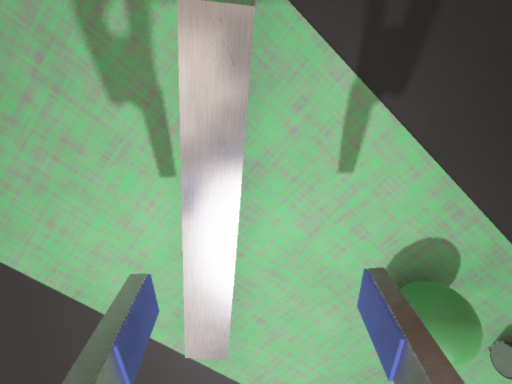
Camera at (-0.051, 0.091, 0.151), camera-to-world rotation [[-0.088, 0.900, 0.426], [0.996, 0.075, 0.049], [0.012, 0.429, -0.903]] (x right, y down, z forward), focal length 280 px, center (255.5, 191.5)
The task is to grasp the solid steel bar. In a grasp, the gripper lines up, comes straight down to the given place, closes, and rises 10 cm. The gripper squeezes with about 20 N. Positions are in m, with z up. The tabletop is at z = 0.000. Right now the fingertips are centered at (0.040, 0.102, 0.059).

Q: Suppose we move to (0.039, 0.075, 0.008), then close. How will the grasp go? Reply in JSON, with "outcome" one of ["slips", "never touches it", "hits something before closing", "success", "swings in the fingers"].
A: {"outcome": "success"}

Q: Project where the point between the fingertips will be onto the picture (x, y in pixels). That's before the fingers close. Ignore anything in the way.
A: (211, 223)
